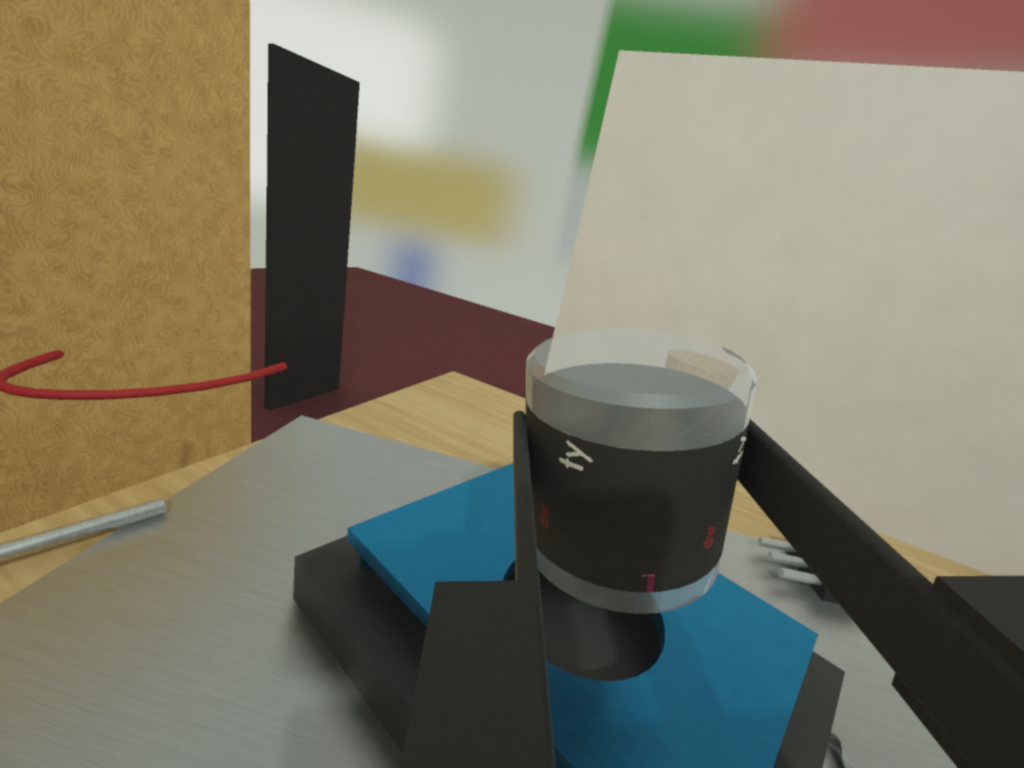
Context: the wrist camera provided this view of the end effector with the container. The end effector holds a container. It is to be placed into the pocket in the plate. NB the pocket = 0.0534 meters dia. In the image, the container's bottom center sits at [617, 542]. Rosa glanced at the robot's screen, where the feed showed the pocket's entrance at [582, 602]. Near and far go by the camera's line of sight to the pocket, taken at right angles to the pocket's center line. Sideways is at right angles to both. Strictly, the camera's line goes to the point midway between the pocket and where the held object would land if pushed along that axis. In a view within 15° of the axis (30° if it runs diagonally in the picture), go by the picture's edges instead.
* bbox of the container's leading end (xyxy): [532, 492, 709, 612]
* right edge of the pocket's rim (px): [665, 640]
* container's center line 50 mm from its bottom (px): [634, 375]
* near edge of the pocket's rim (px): [559, 668]
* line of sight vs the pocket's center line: 48 degrees
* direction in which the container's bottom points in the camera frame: [0.00, 0.93, 0.37]
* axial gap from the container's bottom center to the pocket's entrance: 32.1 mm
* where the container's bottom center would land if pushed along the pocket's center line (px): [589, 626]
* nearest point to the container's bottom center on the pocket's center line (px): [608, 521]
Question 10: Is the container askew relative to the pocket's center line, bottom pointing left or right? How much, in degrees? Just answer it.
right, 10 degrees
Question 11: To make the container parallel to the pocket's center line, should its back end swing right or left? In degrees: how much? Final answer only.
right, 10 degrees
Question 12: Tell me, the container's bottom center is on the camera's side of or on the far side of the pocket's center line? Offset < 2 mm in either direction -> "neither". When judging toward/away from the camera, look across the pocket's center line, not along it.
camera's side
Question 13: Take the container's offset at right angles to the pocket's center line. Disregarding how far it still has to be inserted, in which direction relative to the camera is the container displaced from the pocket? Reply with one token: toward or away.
toward
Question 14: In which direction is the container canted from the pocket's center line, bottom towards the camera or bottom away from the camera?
away
